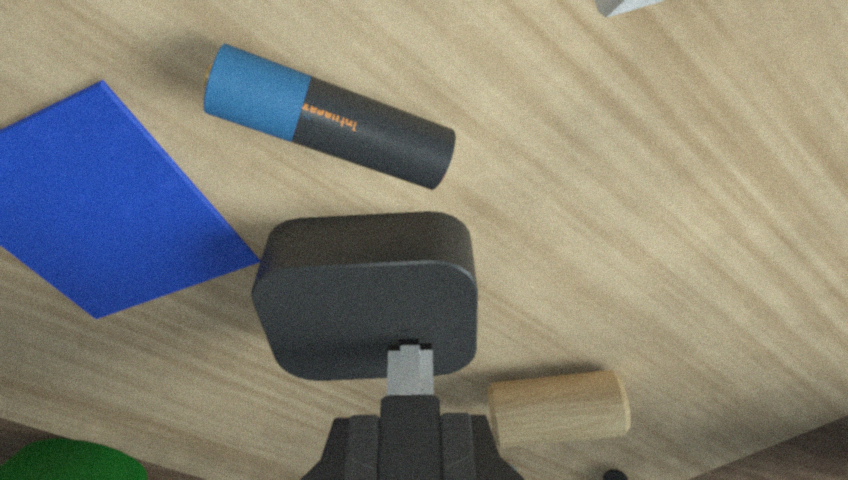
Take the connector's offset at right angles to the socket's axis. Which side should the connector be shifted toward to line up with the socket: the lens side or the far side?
the far side
